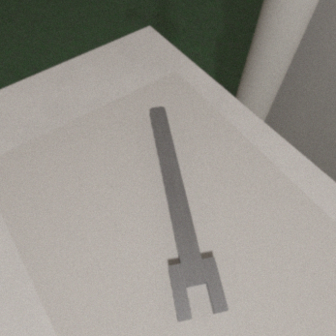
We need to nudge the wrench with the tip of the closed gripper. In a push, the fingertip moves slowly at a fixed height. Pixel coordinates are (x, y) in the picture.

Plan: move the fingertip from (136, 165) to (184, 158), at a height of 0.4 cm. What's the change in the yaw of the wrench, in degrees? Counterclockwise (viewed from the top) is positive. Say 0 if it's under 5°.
-18
